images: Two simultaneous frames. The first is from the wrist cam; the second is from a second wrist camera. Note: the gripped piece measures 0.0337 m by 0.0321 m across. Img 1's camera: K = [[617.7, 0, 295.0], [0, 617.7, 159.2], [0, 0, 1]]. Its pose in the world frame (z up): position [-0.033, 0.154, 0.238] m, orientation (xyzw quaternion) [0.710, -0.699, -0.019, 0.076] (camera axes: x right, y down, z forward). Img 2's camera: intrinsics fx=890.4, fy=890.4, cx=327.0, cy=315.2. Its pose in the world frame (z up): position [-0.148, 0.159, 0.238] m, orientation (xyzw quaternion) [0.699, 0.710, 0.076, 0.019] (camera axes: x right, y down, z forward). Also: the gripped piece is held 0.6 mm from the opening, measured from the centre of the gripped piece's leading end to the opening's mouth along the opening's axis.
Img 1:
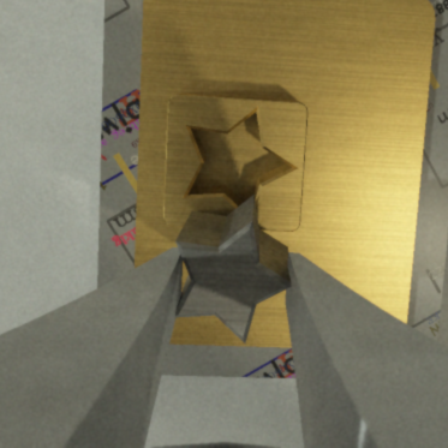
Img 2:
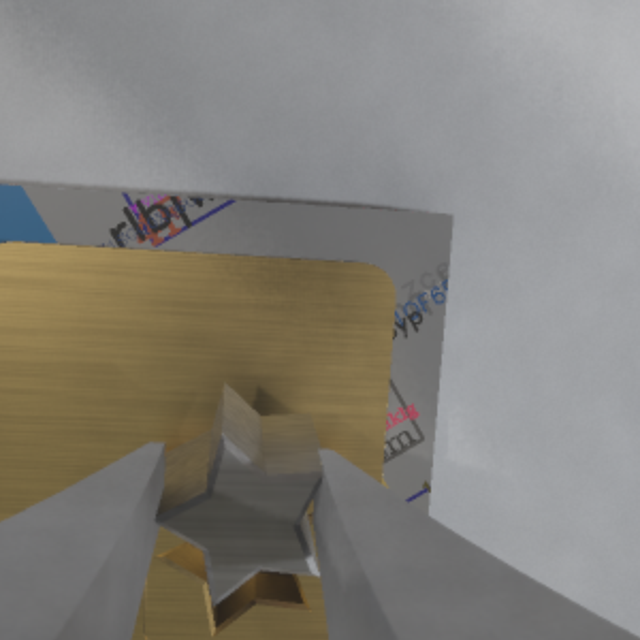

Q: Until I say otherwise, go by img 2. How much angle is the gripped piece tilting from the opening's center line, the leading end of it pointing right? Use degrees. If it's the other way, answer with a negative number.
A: -1.3
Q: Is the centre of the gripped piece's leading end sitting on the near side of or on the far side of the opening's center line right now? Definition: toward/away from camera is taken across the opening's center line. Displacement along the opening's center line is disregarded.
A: near side
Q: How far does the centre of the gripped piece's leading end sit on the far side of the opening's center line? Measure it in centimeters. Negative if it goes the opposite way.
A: -2.6
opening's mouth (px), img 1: (235, 164)
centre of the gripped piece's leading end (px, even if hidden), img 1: (234, 243)
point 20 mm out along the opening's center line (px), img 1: (234, 174)
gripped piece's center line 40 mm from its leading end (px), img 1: (228, 280)
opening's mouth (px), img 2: (243, 560)
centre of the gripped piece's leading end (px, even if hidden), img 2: (245, 453)
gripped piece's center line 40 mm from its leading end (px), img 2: (247, 519)
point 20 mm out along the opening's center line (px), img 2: (242, 598)
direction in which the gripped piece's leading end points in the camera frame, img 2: [-0.10, -0.16, 0.98]
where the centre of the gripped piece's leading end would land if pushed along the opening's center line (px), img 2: (245, 452)
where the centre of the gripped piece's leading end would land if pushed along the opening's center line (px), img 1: (234, 242)
